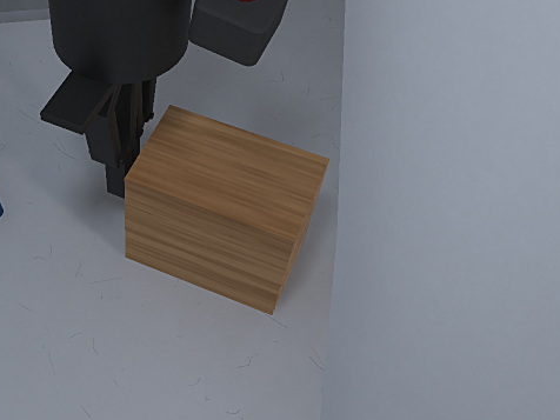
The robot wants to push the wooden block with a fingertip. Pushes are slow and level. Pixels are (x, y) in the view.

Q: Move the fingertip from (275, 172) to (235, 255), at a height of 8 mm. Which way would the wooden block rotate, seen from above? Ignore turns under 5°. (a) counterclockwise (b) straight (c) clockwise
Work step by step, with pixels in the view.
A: In the view, it goes mostly down.
The center of mass is at (221, 211). Projected to the push's height, it's at (216, 241).
The push's line passes right of the center of mass.
Pushing down, right of the center of mass, turns it clockwise.
Answer: c
